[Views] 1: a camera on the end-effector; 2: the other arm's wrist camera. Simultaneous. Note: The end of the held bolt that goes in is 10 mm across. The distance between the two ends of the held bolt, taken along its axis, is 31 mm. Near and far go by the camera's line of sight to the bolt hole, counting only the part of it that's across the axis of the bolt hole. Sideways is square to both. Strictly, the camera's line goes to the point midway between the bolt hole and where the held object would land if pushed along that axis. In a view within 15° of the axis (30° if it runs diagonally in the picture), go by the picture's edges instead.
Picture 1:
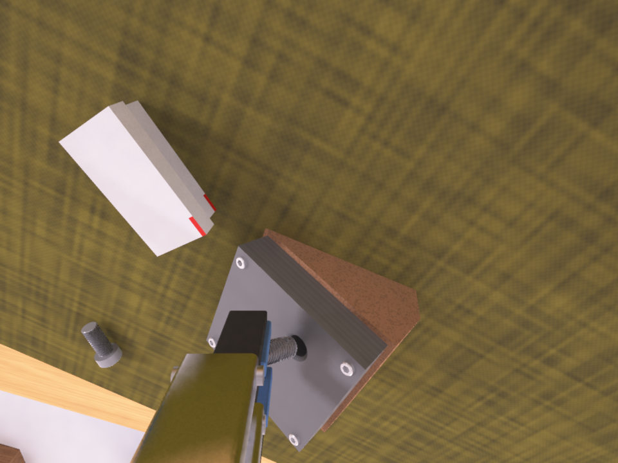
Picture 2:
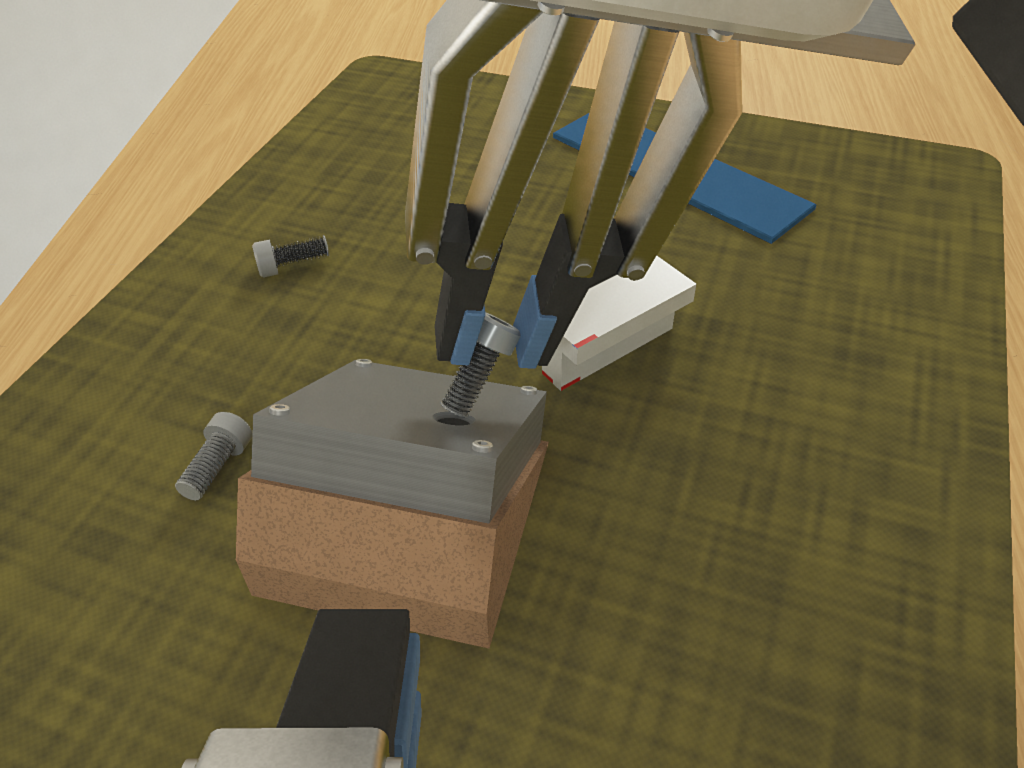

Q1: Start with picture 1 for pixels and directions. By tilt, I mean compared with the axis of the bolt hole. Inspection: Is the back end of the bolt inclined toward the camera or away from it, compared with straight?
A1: The back end is inclined 17° toward the camera.

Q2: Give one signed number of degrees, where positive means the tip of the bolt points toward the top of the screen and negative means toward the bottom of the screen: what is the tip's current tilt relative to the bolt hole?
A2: -14

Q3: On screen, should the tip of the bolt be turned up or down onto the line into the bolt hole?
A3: up

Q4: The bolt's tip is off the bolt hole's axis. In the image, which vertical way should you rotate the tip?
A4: Up

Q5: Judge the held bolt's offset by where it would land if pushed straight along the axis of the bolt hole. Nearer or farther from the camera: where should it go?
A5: nearer

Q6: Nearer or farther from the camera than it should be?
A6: farther

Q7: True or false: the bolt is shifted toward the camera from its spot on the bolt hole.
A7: False

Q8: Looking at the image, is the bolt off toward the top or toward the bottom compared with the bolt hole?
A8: It's off toward the top of the image.

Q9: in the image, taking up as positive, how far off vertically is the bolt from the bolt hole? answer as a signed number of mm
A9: +1.8 mm

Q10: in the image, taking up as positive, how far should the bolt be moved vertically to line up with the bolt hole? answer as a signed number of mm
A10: -1.8 mm
